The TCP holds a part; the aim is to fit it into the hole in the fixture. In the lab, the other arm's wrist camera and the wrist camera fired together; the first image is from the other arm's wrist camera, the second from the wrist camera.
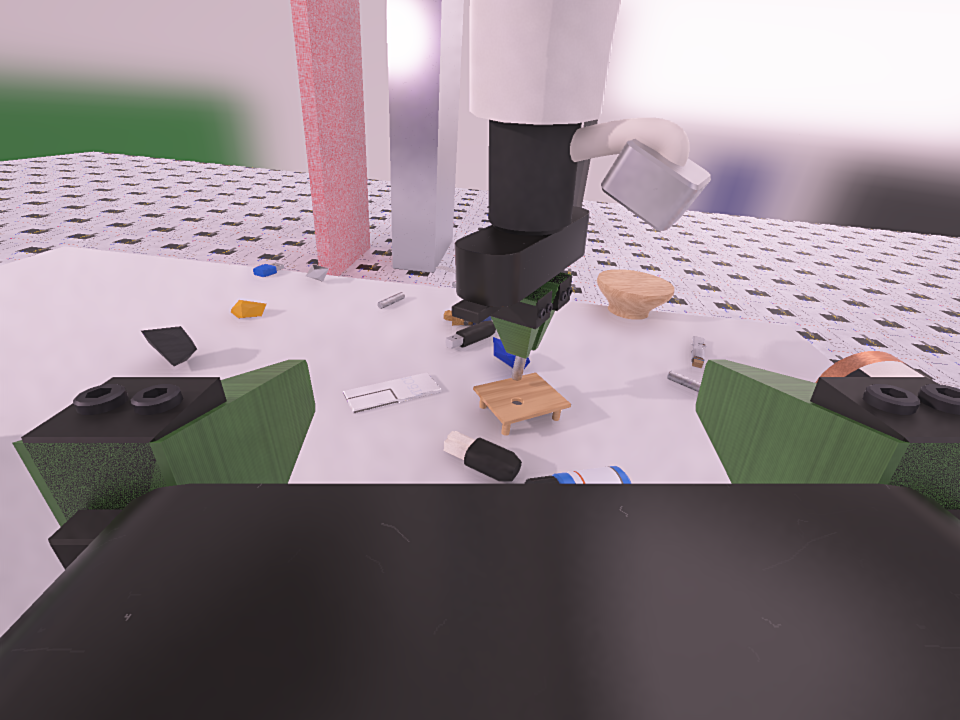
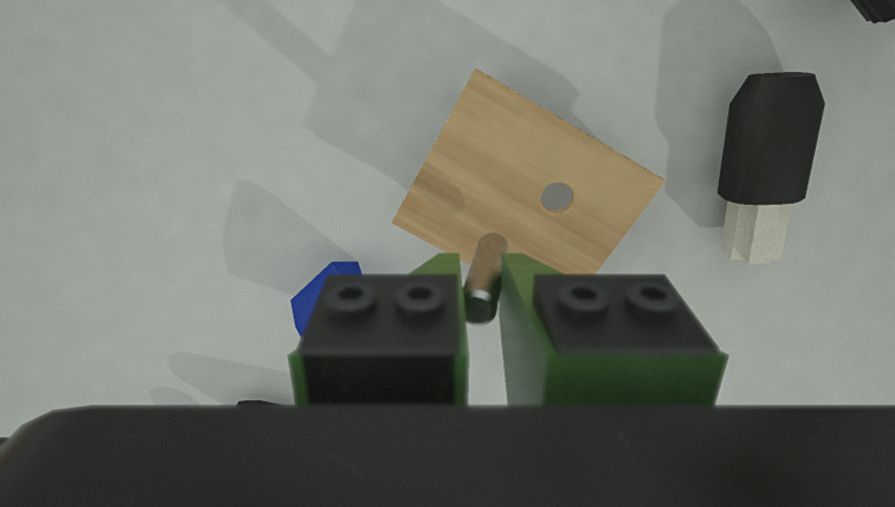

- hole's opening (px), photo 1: [517, 401]
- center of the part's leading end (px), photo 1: [515, 378]
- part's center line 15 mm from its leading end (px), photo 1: [520, 358]
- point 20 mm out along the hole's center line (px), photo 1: [521, 374]
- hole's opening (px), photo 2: [557, 198]
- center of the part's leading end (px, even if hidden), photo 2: [493, 245]
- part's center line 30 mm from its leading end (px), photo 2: [478, 302]
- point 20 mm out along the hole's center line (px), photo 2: [568, 230]
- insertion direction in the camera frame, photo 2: [0.07, -0.40, 0.91]
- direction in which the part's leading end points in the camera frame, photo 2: [0.16, -0.35, 0.92]
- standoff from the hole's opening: 5.4 mm
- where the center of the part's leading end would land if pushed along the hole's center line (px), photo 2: [493, 237]
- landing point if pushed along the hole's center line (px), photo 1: [515, 385]
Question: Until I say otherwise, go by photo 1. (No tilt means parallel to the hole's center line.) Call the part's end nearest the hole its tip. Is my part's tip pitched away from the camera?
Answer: No.
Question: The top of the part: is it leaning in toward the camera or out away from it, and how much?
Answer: Out away from the camera, 3.3 degrees
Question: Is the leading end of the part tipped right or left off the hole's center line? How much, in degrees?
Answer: left, 5.1°
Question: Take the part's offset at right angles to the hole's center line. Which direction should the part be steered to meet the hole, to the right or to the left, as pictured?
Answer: It should be steered to the right.
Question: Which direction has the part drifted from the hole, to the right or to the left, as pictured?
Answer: It has drifted to the left.
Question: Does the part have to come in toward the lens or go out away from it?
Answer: in
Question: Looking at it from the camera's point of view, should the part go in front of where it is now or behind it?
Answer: front
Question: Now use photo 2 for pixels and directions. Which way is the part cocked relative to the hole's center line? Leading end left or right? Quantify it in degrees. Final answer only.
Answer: right, 4.4°
